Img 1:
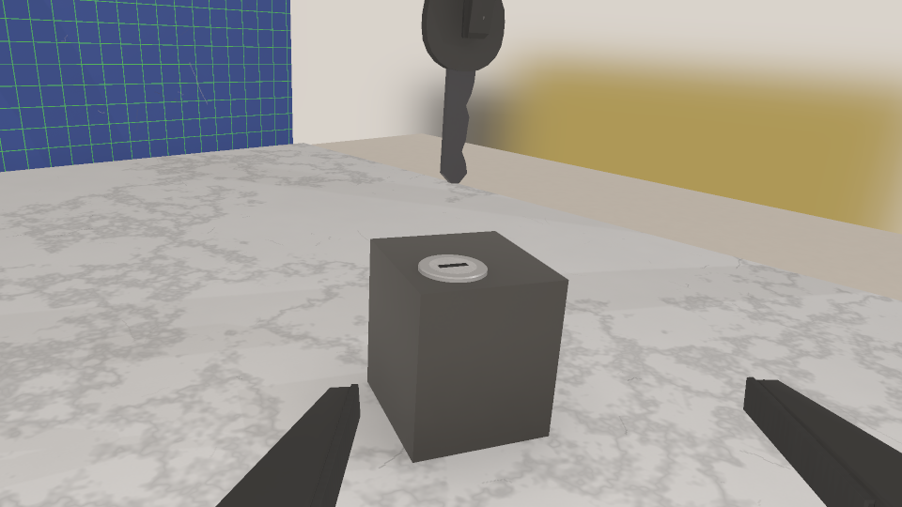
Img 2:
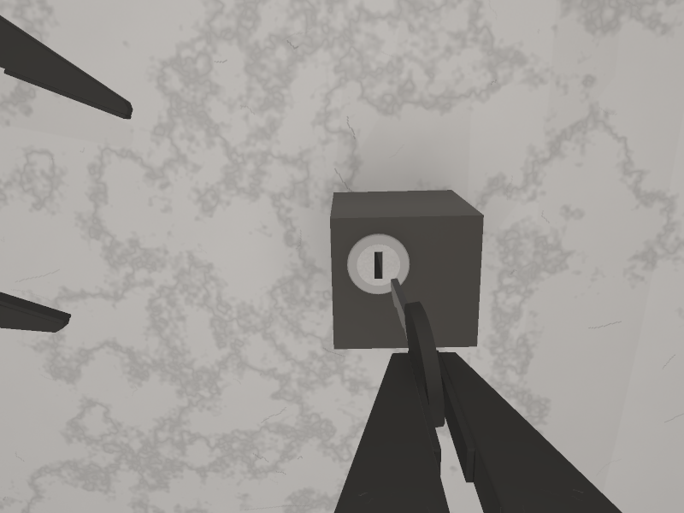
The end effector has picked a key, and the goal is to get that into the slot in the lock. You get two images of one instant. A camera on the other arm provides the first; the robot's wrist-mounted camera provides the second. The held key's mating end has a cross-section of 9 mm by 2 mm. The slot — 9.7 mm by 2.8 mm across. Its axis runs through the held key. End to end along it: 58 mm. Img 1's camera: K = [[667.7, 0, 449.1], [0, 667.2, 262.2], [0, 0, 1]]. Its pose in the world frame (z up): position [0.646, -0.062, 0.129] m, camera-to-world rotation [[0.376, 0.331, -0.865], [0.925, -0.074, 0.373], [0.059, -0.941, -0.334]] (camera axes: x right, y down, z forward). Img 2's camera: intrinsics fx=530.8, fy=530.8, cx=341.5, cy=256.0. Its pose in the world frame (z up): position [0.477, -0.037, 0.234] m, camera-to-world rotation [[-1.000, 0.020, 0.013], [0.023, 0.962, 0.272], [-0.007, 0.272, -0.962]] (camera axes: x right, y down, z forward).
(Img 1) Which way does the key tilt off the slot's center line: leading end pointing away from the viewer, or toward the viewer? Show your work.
If it were straight, the key would be seen about 77° from end-on
It's seen about 80° from end-on
Its back end leans 80 - 77 = 3° away from the viewer, so its leading end points toward the viewer
Final answer: toward

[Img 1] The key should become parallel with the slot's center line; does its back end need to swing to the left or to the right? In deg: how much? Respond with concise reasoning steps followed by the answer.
Leading end at (453, 182)
30 mm back along its center line: (460, 80)
If it were straight, that would be at (460, 80)
The difference has a component of 0.3 px to the right
At about 3.46 px/mm, that's 0.3 / 3.46 = 0.1 mm
Its back end leans asin(0.1 / 30) = 0° that way
Final answer: 0 degrees

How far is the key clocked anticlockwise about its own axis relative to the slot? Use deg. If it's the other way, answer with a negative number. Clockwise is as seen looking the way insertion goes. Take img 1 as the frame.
+8

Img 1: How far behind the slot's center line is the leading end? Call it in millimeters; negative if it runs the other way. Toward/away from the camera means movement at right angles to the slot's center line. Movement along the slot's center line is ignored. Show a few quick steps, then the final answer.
Img 1: leading end at (453, 182), slot at (453, 265)
Img 2: leading end at (394, 289), slot at (378, 265)
Let g be the gap along the axis, d the offset away from img 1's camera, and s the offset to the right in img 1
s ≈ -1.4 mm
In img 1 it looks 25.0 mm out along the axis: 0.94 g + 0.34 d = 25.0
In img 2 it looks 3.2 mm across the axis (right is positive): 0.83 d - 0.56 s = 3.2
Solving: g = 25.5 mm, d = 2.9 mm
Final answer: +2.9

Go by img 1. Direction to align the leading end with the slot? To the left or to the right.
right

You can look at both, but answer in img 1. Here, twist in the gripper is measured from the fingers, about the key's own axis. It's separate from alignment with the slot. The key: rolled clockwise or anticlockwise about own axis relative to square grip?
anticlockwise
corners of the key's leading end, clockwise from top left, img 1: (448, 182), (455, 182), (459, 183), (451, 183)
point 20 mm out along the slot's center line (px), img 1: (457, 203)
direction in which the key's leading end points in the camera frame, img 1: [-0.06, 0.96, 0.28]
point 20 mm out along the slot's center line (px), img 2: (382, 283)
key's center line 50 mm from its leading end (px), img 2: (427, 373)
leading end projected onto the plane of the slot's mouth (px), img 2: (388, 264)
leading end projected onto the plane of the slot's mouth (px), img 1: (448, 261)
